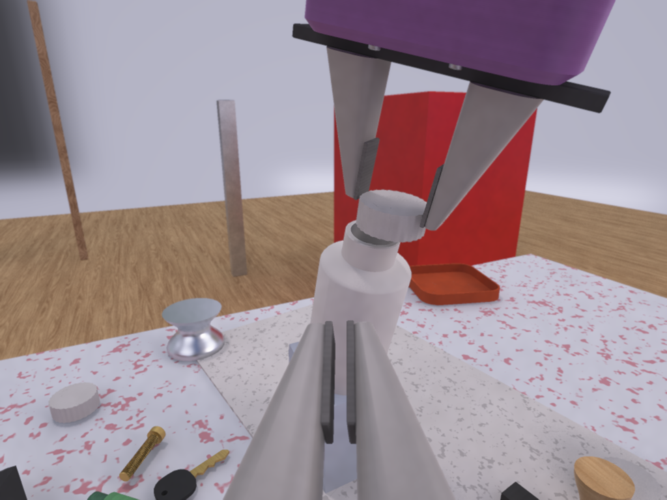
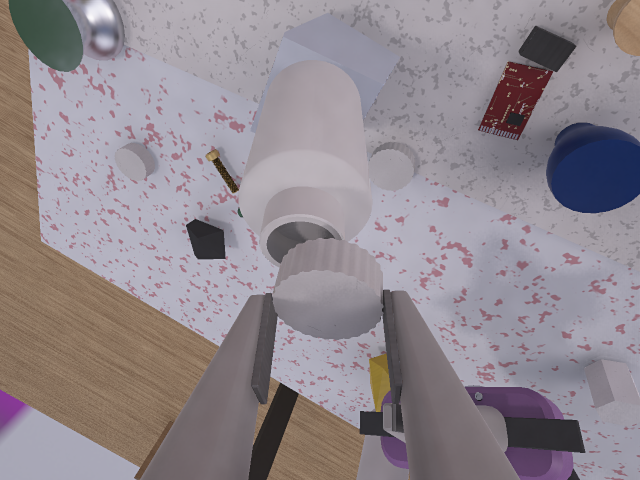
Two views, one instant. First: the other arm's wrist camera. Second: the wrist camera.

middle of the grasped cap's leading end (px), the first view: [390, 226]
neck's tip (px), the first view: [373, 232]
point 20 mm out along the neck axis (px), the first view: [380, 200]
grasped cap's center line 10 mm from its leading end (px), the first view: [393, 209]
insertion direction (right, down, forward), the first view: [-0.14, 0.82, 0.55]
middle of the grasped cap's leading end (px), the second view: [330, 276]
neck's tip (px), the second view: [302, 247]
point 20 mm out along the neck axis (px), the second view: [298, 292]
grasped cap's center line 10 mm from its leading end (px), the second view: [327, 298]
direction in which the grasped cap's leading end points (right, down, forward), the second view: [0.12, -0.65, 0.75]
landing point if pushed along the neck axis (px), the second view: [330, 254]
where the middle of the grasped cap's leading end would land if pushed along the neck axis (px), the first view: [385, 242]
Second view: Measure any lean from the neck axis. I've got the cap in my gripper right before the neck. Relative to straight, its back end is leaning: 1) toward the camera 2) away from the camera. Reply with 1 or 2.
1
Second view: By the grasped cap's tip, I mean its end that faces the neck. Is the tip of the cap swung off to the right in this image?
Yes.
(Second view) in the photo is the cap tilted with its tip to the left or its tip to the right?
right
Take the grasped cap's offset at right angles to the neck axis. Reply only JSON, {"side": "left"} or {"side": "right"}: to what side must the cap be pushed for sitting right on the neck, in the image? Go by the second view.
{"side": "left"}
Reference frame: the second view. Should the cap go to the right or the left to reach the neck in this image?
The left
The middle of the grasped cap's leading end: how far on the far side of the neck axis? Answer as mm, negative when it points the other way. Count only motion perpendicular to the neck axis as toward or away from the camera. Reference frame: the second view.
+3.2
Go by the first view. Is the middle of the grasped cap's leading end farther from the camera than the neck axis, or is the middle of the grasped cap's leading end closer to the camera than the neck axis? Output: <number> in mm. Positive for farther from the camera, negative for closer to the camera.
-7.9
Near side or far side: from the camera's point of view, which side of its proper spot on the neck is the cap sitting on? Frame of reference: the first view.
Near side
